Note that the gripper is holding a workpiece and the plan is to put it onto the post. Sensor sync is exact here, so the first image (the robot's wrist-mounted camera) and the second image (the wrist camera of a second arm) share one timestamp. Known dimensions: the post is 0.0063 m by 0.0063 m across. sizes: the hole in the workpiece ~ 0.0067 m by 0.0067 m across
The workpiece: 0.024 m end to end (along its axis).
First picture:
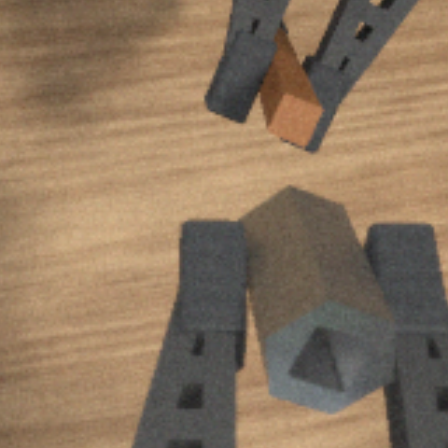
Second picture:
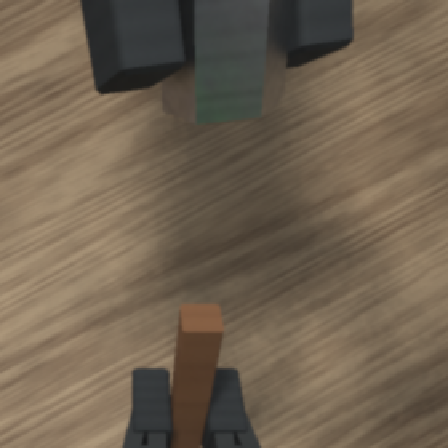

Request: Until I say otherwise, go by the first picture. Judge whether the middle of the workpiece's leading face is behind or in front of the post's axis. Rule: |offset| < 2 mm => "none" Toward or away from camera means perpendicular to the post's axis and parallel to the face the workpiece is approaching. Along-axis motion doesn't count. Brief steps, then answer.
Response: The first picture: leading end at (291, 236), post at (295, 120)
The second picture: leading end at (222, 106), post at (201, 317)
Let g be the gap along the axis, d the offset away from the first picture's camera, and s the offset to the right in the first picture
s ≈ -4.8 mm
In the first picture it looks 13.0 mm out along the axis: 0.29 g + 0.95 d + 0.06 s = 13.0
In the second picture it looks 25.6 mm out along the axis: 0.76 g + 0.4 d - 0.52 s = 25.6
Solving: g = 27.4 mm, d = 5.6 mm
=> behind
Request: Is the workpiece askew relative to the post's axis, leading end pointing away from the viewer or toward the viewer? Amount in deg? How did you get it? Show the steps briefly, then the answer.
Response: If it were straight, the workpiece would be seen about 24° from end-on
It's seen about 32° from end-on
Its rear end leans 32 - 24 = 8° away from the viewer, so its leading end points toward the viewer
=> toward, 8°
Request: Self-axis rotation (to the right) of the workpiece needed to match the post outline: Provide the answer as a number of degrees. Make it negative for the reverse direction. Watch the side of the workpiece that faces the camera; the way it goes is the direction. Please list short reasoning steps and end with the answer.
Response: Across its leading end, its midline runs from (241, 218) to (340, 254)
Matched to the post, that would run from (240, 219) to (341, 253)
So it's rolled about 1° to the right
=> -1
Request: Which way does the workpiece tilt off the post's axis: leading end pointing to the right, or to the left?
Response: left
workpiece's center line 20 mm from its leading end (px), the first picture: (323, 335)
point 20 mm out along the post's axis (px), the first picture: (310, 164)
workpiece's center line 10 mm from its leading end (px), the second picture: (224, 5)
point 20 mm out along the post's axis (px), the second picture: (219, 196)
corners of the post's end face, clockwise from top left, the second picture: (179, 304), (219, 304), (224, 331), (182, 331)
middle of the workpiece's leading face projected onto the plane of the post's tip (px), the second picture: (197, 288)
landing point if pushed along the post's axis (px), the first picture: (274, 163)
